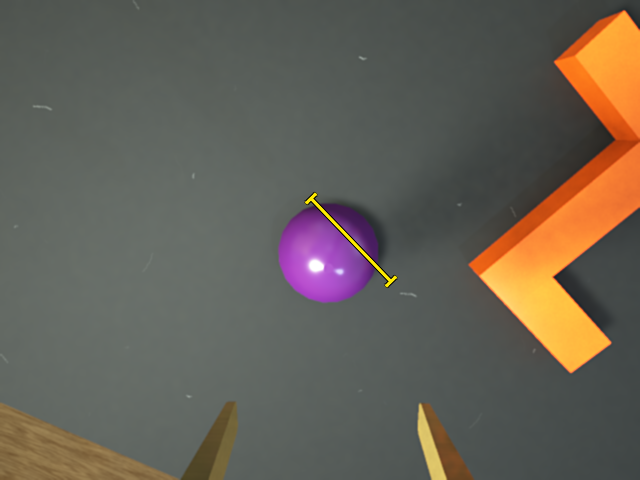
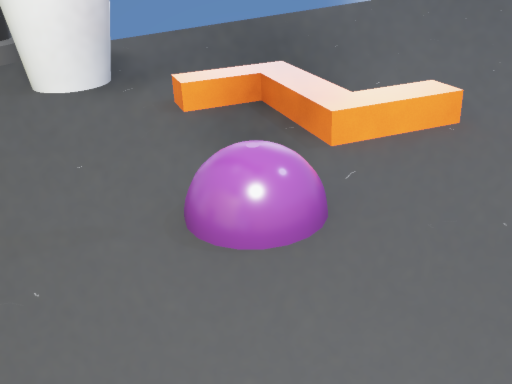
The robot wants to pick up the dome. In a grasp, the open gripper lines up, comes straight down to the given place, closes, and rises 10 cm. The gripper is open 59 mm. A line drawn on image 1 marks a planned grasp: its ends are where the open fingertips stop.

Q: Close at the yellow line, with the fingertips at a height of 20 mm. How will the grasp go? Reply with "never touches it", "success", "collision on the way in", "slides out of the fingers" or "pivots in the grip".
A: slides out of the fingers

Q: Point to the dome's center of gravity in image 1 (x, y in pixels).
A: (328, 257)
